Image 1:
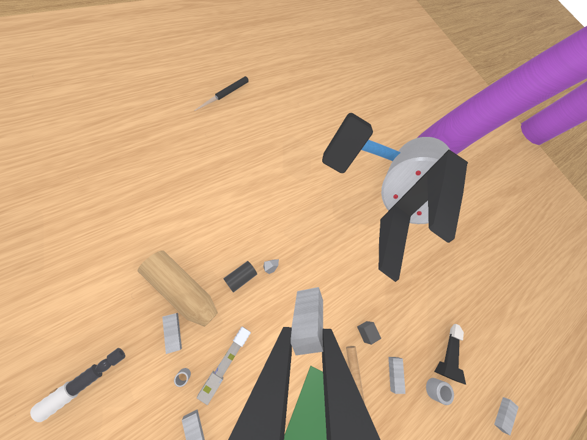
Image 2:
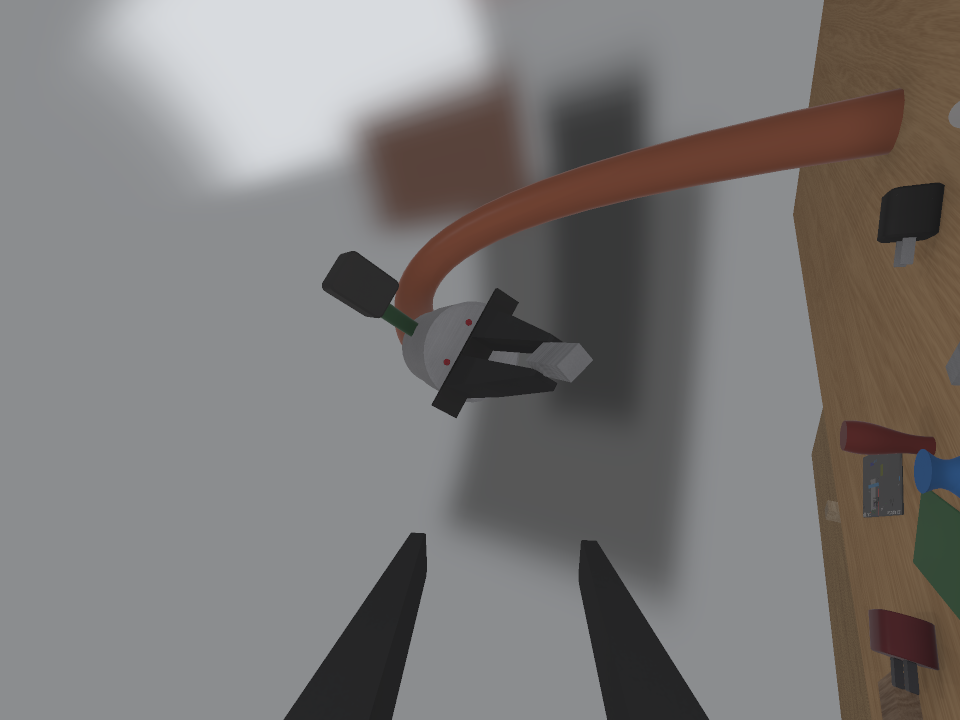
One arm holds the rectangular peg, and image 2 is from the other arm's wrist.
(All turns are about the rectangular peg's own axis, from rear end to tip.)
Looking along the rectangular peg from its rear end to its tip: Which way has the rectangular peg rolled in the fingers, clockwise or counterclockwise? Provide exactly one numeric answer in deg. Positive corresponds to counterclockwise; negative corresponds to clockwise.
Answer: 17

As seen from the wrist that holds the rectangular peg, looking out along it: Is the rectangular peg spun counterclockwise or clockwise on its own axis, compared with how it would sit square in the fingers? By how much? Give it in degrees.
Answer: counterclockwise, 17 degrees

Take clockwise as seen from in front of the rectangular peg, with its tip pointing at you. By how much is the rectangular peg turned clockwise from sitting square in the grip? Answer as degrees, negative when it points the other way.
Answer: 17

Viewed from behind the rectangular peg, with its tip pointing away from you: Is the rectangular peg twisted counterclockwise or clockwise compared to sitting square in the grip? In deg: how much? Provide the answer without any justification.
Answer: counterclockwise, 17 degrees
